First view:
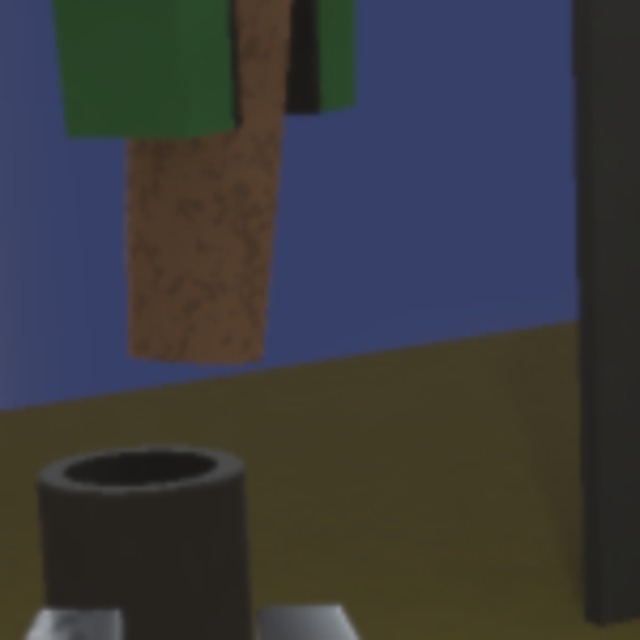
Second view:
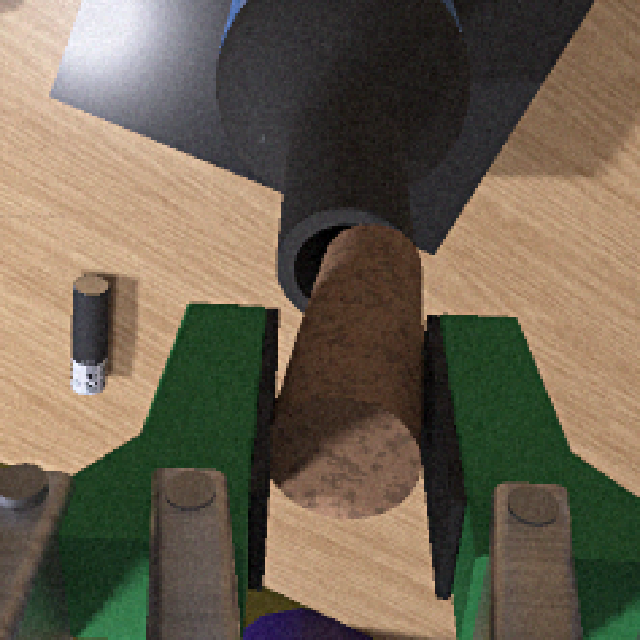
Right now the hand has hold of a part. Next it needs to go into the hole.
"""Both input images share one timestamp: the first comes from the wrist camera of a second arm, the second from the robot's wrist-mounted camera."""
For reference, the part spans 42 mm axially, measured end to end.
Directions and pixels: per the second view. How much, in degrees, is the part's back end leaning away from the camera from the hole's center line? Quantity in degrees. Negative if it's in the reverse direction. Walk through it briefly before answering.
Tip at [372, 267]
30 mm back along its center line: [352, 393]
If it were straight, that would be at [381, 404]
The difference has a component of 10.6 px nearer to the camera
At about 6.5 px/mm, that's 10.6 / 6.5 = 1.6 mm
Its back end leans asin(1.6 / 30) = 3° that way, so its tip points further from the camera
=> -3
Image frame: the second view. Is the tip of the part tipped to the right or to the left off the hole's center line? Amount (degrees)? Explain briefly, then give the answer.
Tip at [372, 267]
30 mm back along its center line: [352, 393]
If it were straight, that would be at [381, 404]
The difference has a component of 28.4 px to the left
At about 8.49 px/mm, that's 28.4 / 8.49 = 3.3 mm
Its back end leans asin(3.3 / 30) = 6° that way, so its tip points to the right
=> 6 deg right
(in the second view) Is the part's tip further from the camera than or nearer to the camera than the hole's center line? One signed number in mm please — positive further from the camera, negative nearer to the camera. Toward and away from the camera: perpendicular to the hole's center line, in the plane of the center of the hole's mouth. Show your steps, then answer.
The second view: tip at [372, 267], hole at [347, 270]
The first view: tip at [195, 357], hole at [140, 468]
Let g be the gap along the axis, d the offset away from the second view's camera, and s the offset to the right in the second view
s ≈ 3.9 mm
In the second view it looks -0.3 mm out along the axis: 0.54 g + 0.84 d - 0.02 s = -0.3
In the first view it looks 11.1 mm out along the axis: 0.98 g + 0.09 d - 0.2 s = 11.1
Solving: g = 12.9 mm, d = -8.6 mm
=> -8.6
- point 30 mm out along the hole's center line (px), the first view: [123, 191]
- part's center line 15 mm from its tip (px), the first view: [201, 213]
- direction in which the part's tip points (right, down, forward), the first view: [-0.04, 0.99, 0.10]
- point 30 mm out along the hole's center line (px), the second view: [349, 391]
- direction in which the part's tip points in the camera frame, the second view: [0.13, -0.49, 0.86]
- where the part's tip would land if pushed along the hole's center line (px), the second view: [369, 221]
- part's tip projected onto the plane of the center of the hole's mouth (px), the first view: [202, 478]
